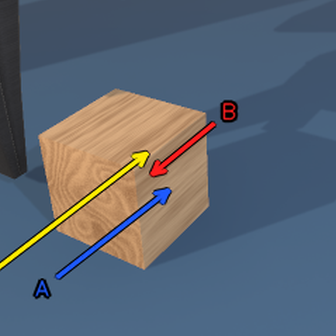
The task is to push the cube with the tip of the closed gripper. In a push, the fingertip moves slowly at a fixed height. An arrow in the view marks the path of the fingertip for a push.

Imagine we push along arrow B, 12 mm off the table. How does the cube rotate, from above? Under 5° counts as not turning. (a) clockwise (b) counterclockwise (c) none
c
